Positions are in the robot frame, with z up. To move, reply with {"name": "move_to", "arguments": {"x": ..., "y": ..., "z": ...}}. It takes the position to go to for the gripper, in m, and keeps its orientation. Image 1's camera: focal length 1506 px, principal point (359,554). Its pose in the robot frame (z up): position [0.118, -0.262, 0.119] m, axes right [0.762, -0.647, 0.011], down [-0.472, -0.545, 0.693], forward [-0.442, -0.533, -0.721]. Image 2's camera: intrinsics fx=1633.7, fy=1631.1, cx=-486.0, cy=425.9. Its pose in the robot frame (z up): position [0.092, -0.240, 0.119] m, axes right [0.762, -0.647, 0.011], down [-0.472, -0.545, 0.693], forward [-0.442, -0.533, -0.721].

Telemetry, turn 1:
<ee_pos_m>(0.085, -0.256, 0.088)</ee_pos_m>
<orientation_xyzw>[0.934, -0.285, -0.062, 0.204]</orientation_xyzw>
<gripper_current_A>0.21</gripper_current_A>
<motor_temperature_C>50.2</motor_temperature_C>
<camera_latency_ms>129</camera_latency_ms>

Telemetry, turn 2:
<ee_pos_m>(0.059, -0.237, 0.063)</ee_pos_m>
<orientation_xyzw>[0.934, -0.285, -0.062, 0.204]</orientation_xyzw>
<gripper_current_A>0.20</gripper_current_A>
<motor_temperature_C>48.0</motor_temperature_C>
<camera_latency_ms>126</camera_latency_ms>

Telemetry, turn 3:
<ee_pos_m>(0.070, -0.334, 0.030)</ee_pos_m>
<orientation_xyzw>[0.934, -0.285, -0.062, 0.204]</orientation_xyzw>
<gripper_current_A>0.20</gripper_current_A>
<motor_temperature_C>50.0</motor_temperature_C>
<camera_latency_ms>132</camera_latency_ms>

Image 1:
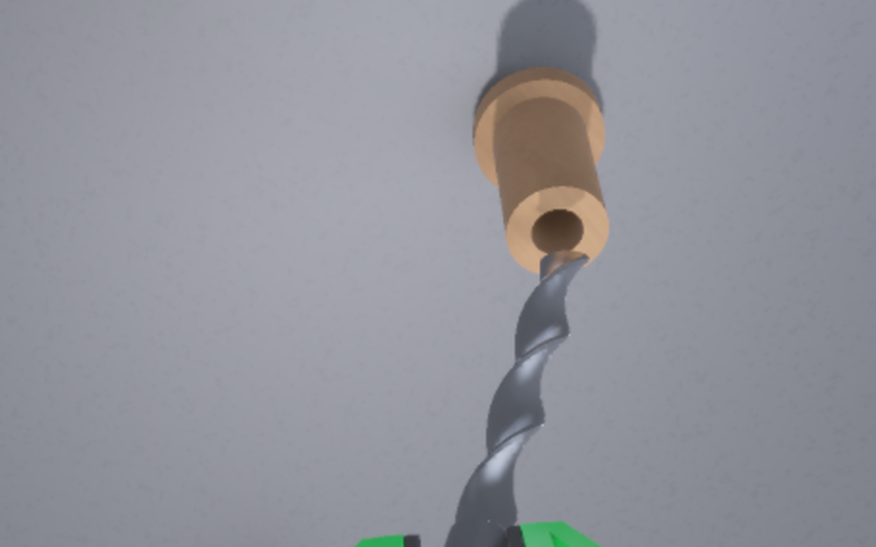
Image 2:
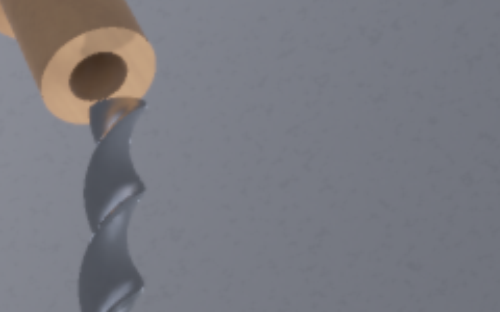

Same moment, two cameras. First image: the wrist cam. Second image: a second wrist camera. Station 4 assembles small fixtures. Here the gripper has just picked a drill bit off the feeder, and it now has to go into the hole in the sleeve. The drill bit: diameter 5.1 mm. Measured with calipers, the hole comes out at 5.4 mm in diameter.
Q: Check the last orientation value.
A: [0.934, -0.285, -0.062, 0.204]
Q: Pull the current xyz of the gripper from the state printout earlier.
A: (0.070, -0.334, 0.030)
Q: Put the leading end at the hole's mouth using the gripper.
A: {"name": "move_to", "arguments": {"x": 0.070, "y": -0.334, "z": 0.024}}
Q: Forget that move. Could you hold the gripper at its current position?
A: {"name": "move_to", "arguments": {"x": 0.070, "y": -0.334, "z": 0.030}}
